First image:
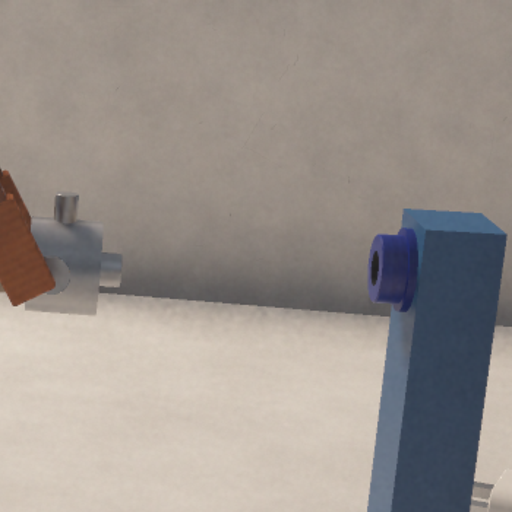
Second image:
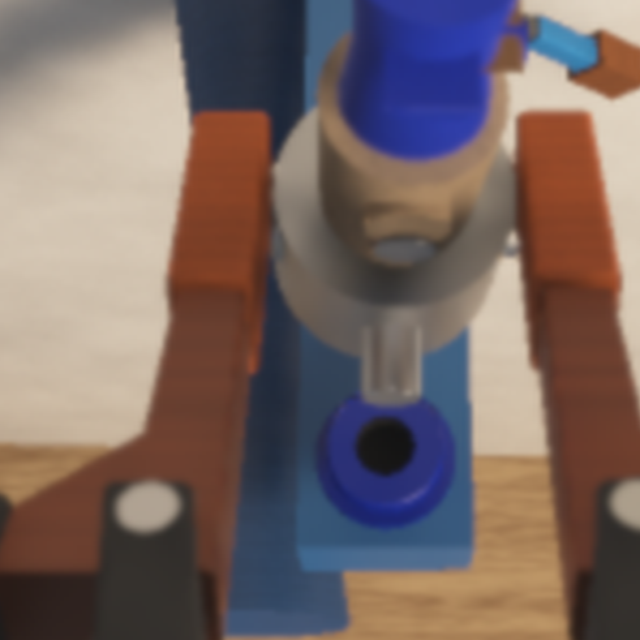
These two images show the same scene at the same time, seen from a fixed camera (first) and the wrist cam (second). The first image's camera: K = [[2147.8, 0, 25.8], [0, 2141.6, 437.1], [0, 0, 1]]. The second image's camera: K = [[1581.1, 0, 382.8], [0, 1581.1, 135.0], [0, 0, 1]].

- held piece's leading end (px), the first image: (120, 270)
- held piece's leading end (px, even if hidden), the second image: (382, 270)
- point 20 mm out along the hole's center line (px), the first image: (300, 264)
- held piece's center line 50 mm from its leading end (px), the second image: (416, 82)
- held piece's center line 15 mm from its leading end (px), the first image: (64, 266)
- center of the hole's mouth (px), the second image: (385, 445)

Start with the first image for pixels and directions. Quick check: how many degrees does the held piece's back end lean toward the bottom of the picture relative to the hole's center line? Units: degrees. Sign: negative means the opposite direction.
-1
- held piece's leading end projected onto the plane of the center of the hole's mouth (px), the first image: (372, 284)
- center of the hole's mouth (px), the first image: (374, 268)
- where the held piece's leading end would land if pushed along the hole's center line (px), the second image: (385, 416)
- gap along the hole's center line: 67.6 mm

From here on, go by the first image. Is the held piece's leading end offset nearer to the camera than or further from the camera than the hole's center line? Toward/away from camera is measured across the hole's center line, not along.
further

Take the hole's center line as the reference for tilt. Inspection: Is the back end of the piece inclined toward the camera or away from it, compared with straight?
The back end is inclined 4° away from the camera.

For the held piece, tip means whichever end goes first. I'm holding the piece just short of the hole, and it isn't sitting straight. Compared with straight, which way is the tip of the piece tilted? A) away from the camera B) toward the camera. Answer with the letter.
B

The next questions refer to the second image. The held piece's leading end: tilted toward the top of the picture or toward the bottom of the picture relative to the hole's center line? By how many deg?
0 deg
